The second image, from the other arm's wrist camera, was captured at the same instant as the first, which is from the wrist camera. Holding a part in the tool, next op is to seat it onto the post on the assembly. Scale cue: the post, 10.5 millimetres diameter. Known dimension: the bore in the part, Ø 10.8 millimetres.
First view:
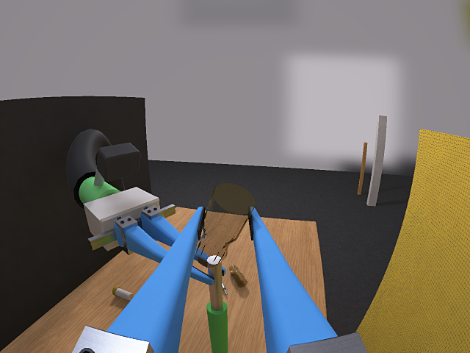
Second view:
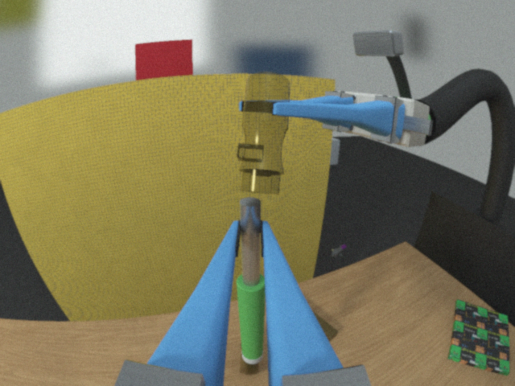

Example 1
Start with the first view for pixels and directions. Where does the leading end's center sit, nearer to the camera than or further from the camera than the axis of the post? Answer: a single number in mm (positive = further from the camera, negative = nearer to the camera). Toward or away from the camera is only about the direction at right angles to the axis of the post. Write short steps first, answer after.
The first view: leading end at (208, 256), post at (214, 259)
The second view: leading end at (259, 192), post at (250, 201)
Let g be the gap along the axis, d the offset away from the first view's camera, and s the offset to the right in the first view
s ≈ -4.2 mm
In the first view it looks 2.6 mm out along the axis: 0.78 g + 0.62 d + 0.01 s = 2.6
In the second view it looks 4.2 mm out along the axis: 0.9 g - 0.28 d + 0.33 s = 4.2
Solving: g = 5.4 mm, d = -2.5 mm
Final answer: -2.5
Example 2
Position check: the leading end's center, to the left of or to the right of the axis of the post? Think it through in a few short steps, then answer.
Leading end at (208, 256), post at (214, 259)
Gap along the axis ≈ 5.4 mm
Pushed straight on, it lands at (208, 262)
Its miss has a component of 5.8 px to the left
Scale that way ≈ 1.39 px/mm
Offset = 5.8 / 1.39 = 4.2 mm
Final answer: Left
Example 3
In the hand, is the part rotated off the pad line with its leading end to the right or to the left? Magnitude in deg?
18 degrees left
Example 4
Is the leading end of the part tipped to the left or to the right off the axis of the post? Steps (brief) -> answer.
Leading end at (208, 256)
50 mm back along its center line: (229, 208)
If it were straight, that would be at (205, 189)
The difference has a component of 23.2 px to the right
At about 1.74 px/mm, that's 23.2 / 1.74 = 13.3 mm
Its tail end leans asin(13.3 / 50) = 15° that way, so its leading end points to the left
Final answer: Left
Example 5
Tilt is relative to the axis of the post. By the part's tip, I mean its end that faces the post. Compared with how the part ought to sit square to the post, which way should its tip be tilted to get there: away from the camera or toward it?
Toward it
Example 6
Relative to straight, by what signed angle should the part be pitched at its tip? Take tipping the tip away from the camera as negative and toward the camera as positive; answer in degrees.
+21°
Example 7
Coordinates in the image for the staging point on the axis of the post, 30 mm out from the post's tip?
(212, 224)
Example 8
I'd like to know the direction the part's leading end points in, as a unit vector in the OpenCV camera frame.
[-0.31, 0.78, 0.54]
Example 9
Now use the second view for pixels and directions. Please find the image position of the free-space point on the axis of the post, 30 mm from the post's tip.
(249, 141)
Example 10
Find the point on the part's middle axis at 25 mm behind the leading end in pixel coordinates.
(263, 142)
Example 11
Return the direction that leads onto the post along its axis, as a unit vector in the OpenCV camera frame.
[0.00, 0.93, 0.38]
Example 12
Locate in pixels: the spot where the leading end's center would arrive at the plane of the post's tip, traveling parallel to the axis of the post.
(259, 202)
